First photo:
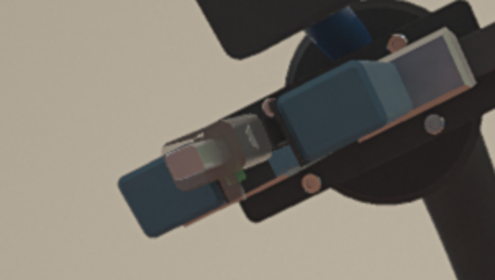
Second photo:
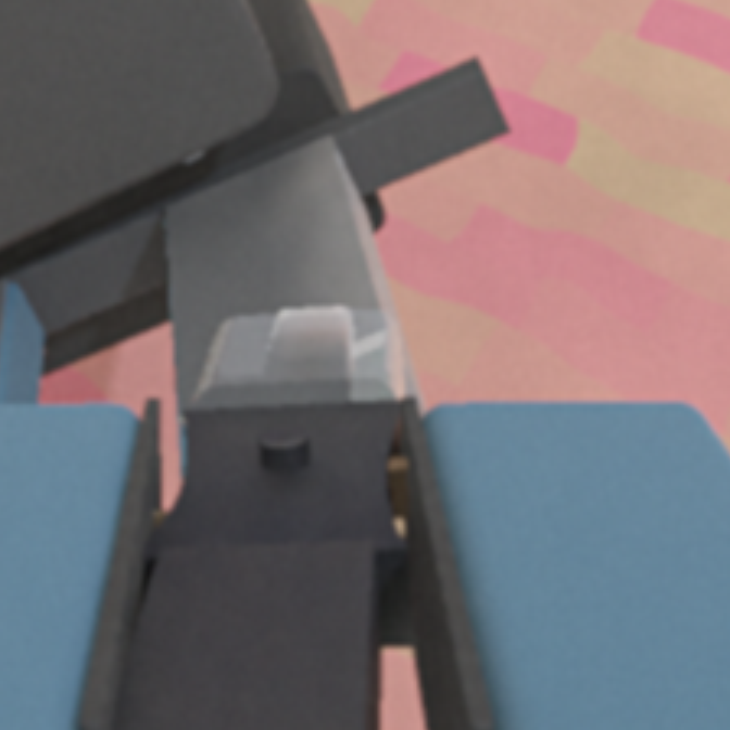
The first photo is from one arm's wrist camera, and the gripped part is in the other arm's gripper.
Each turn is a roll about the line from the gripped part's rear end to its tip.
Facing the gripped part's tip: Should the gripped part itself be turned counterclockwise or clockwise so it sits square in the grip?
Counterclockwise
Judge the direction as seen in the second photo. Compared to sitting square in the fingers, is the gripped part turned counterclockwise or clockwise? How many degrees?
Counterclockwise, 4 degrees
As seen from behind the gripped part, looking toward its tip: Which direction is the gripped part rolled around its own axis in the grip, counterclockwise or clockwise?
Counterclockwise
